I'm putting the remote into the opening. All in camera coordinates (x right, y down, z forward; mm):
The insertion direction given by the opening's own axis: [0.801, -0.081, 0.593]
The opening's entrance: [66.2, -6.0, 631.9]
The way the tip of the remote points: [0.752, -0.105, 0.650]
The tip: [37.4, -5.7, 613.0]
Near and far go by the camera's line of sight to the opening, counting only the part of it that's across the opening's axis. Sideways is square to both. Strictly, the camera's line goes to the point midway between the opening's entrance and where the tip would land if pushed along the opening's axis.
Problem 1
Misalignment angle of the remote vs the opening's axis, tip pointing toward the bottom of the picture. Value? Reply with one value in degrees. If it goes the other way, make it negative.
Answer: -2
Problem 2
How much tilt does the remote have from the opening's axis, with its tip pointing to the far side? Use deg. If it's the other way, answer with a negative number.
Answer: +4
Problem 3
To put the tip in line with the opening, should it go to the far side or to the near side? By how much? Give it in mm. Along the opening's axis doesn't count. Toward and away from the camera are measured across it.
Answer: 1.8 mm to the near side
